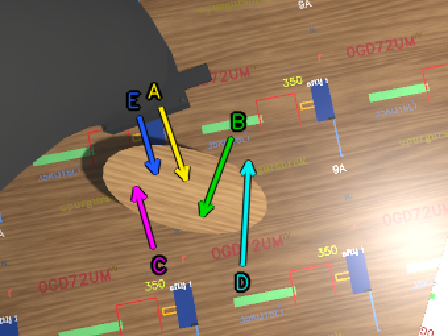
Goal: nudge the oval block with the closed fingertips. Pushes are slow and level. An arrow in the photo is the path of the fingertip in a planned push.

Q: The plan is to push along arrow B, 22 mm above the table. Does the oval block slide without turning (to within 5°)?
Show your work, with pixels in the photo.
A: The push goes from [231, 138] to [202, 214].
In the photo, it goes mostly down.
The center of mass is at [187, 188].
The push's line passes right of the center of mass.
Pushing down, right of the center of mass, turns it clockwise.
Answer: No.
